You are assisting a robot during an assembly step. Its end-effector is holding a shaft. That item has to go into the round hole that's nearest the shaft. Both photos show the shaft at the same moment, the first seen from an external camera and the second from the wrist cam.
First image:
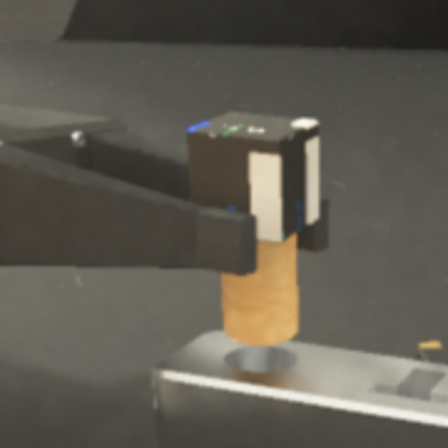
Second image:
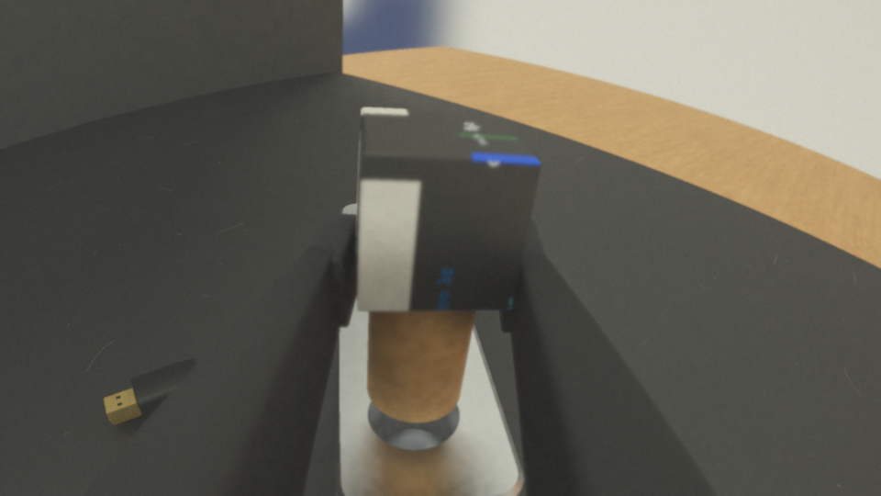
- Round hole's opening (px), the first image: (261, 358)
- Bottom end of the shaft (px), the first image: (261, 333)
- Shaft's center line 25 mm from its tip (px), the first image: (258, 255)
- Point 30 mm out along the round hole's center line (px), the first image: (259, 263)
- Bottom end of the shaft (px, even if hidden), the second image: (413, 391)
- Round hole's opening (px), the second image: (413, 413)
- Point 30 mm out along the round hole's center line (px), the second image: (416, 319)
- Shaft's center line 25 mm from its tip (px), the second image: (422, 307)
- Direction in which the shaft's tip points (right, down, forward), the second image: [-0.10, 0.87, 0.49]
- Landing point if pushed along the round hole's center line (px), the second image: (412, 413)
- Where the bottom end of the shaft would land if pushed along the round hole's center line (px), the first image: (261, 358)

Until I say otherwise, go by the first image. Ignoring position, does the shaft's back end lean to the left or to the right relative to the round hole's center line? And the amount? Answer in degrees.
1.0 degrees left

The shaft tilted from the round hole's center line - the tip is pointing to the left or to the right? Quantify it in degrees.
1.0 degrees right

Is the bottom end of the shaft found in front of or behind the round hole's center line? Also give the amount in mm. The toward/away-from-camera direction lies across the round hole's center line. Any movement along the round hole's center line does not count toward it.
0.2 mm behind

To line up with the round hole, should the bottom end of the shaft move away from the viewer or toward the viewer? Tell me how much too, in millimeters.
0.2 mm toward

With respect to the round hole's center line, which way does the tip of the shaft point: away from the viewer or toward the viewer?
Away

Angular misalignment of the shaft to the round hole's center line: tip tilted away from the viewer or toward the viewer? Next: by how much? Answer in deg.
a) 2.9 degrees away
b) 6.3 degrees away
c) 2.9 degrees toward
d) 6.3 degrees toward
a

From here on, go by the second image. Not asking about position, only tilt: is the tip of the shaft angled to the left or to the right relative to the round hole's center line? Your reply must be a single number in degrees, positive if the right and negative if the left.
-3.0

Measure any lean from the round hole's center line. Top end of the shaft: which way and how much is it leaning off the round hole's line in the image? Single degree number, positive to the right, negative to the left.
3.0°
